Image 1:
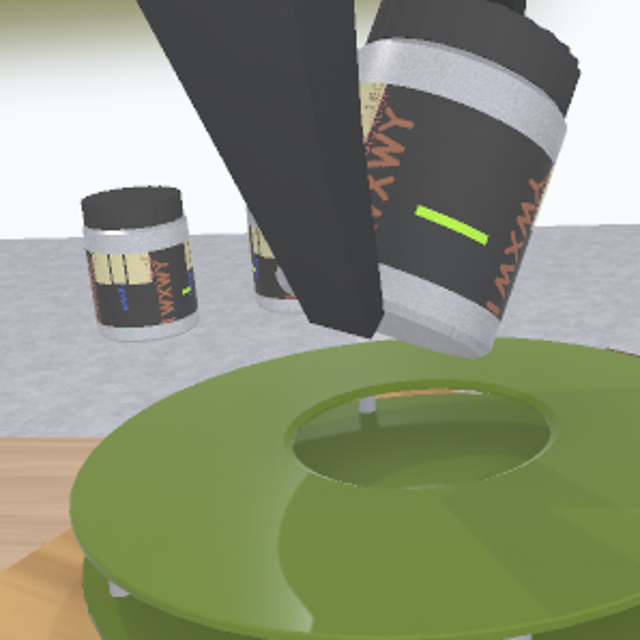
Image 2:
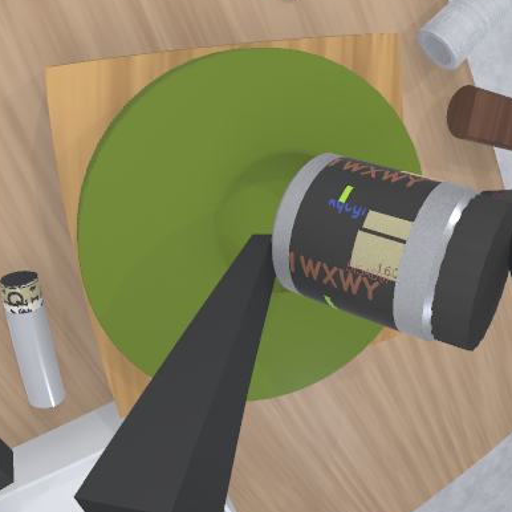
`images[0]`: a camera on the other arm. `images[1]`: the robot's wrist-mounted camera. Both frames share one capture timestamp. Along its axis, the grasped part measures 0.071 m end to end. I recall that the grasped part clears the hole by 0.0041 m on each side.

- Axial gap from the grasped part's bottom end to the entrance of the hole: 25 mm
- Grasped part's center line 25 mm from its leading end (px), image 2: (370, 240)
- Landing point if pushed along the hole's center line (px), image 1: (387, 423)
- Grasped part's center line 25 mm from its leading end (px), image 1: (416, 221)

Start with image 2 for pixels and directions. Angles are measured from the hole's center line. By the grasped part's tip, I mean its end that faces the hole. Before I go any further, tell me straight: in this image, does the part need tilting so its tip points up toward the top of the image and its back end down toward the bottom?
No

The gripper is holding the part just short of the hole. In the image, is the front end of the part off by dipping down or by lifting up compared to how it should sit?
up
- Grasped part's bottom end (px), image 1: (380, 322)
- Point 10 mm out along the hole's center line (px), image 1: (418, 388)
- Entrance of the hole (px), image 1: (421, 428)
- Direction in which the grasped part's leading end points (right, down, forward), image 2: [-0.88, -0.22, 0.43]
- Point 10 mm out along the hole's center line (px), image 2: (298, 232)
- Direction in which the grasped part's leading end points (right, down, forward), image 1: [-0.33, 0.94, -0.09]

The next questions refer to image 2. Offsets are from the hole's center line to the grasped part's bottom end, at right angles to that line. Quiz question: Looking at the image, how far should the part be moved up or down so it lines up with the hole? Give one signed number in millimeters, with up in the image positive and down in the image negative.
-9 mm

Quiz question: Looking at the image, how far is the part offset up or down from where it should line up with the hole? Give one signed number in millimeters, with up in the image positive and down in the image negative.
+9 mm
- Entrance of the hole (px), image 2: (288, 225)
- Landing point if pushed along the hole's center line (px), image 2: (286, 205)

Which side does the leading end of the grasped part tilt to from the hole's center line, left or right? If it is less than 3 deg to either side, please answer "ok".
Left

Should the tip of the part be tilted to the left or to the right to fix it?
The tip should be tilted to the right.
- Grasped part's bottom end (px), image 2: (311, 221)

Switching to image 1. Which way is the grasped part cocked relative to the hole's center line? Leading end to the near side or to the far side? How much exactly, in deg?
24.8 deg to the near side

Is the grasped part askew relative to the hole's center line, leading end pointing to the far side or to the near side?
Near side
